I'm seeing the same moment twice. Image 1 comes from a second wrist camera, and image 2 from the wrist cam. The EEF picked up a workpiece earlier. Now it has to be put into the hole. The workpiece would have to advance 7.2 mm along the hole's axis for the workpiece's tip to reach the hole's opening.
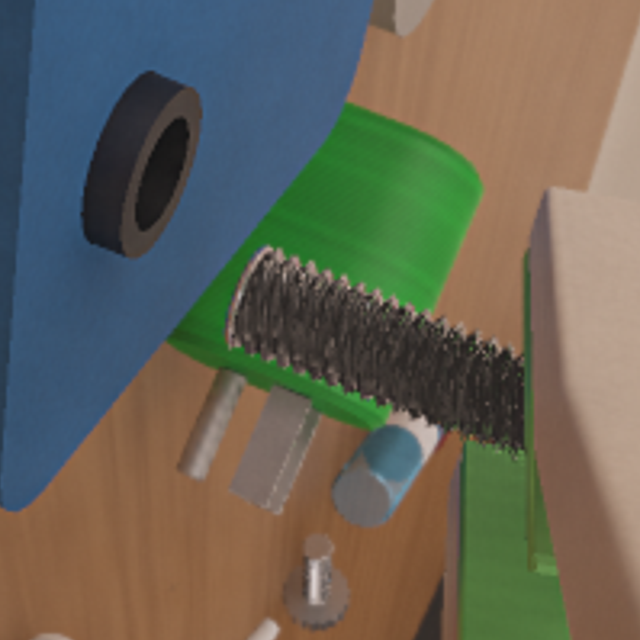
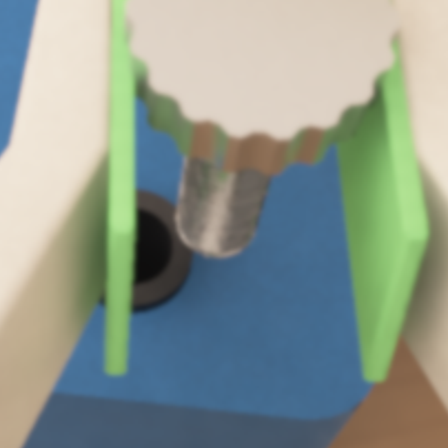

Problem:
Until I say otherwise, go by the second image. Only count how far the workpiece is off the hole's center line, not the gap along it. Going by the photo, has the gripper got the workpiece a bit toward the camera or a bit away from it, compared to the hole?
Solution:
A bit away from the camera, 2 mm.
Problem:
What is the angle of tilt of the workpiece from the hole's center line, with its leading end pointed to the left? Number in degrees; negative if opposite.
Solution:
0
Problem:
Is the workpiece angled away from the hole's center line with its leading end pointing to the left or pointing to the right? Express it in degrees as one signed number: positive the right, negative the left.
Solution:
0
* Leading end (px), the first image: [245, 294]
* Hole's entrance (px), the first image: [162, 174]
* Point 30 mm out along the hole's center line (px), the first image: [568, 337]
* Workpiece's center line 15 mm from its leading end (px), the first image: [438, 372]
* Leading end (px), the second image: [216, 220]
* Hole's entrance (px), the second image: [132, 245]
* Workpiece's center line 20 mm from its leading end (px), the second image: [234, 139]
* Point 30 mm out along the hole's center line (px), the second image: [143, 126]
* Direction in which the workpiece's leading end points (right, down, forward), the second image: [0.03, 0.37, 0.93]
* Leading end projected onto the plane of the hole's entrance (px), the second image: [210, 244]
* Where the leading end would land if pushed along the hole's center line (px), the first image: [155, 258]
